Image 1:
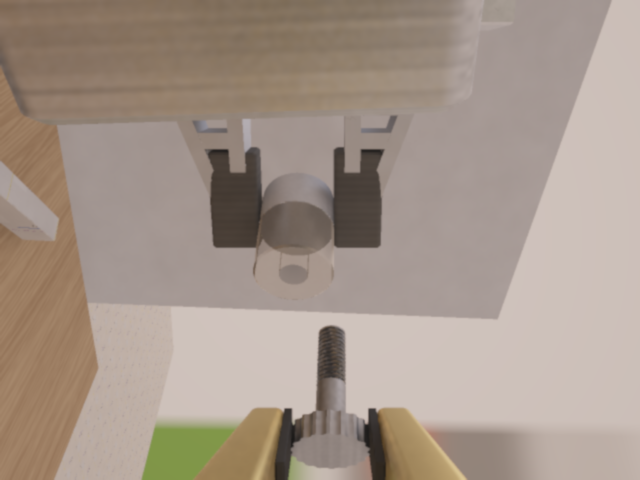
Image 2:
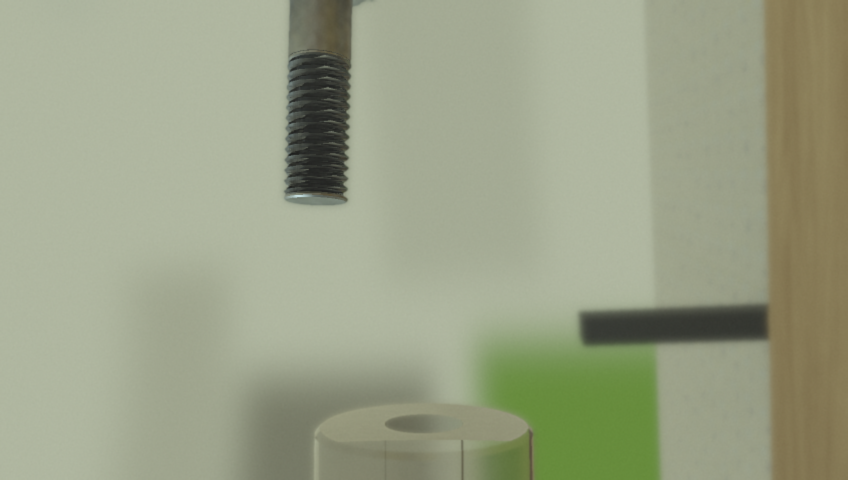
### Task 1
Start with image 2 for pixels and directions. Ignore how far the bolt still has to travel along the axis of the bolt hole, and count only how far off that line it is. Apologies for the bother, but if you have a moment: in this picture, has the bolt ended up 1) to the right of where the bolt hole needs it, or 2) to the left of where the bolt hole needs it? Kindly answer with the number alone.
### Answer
2
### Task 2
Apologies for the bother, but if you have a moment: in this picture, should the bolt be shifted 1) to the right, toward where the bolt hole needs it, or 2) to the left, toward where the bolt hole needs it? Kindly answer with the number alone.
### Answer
1
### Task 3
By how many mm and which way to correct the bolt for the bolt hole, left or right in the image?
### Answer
8.2 mm right
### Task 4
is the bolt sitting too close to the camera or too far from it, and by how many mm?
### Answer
too close to the camera, 2.0 mm
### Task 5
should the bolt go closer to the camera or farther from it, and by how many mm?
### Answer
farther from the camera, 2.0 mm
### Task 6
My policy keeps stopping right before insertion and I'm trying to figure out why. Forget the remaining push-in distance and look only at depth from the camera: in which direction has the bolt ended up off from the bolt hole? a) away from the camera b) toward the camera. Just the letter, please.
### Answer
b
